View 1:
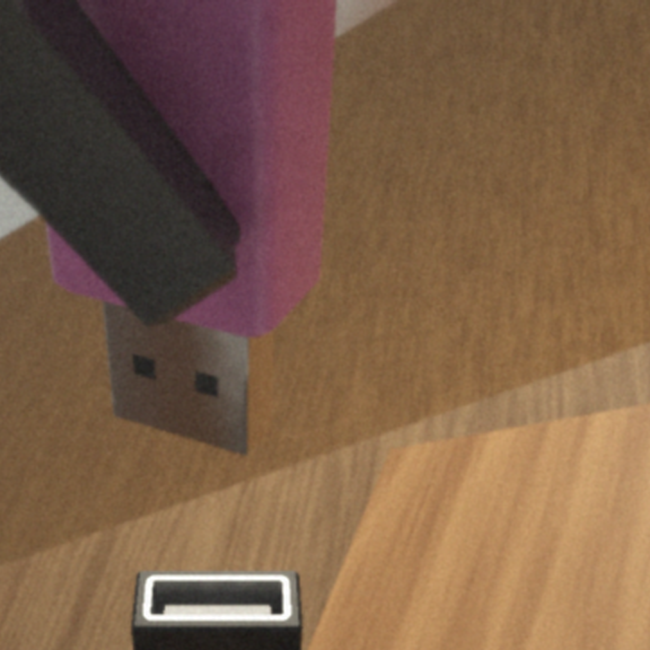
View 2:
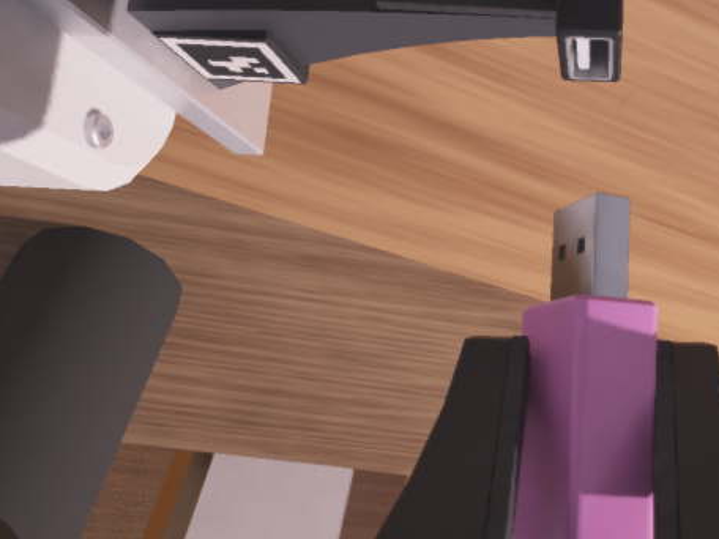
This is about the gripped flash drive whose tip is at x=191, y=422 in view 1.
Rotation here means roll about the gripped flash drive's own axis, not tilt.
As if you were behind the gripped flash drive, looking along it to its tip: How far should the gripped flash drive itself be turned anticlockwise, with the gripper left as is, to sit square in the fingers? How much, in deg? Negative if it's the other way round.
27

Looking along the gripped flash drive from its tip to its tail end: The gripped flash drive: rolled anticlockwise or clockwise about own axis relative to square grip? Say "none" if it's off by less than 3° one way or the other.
Anticlockwise

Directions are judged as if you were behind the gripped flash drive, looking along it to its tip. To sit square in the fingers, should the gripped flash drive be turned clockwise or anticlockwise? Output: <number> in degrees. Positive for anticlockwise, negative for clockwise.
27

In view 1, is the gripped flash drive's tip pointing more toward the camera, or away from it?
Away
